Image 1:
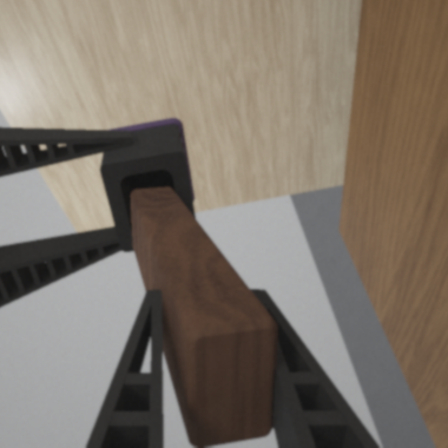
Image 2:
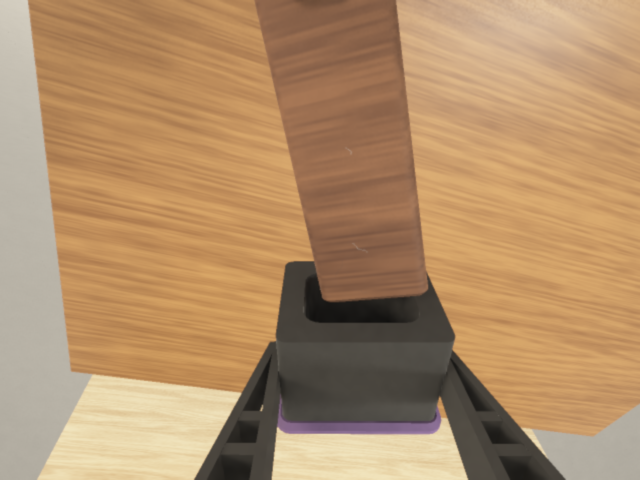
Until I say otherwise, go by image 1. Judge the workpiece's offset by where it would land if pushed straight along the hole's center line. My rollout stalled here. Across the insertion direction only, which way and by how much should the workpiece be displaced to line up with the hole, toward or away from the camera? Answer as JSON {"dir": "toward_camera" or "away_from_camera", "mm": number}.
{"dir": "toward_camera", "mm": 3}
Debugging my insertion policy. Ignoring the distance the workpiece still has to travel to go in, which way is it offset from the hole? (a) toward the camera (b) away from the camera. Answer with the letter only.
b
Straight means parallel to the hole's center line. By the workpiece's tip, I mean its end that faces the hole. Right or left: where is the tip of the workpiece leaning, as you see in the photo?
left
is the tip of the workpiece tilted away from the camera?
yes
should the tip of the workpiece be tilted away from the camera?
no
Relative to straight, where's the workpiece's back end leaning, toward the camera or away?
It's leaning toward the camera.
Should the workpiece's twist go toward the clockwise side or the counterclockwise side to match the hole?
counterclockwise
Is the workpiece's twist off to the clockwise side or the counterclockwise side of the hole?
clockwise
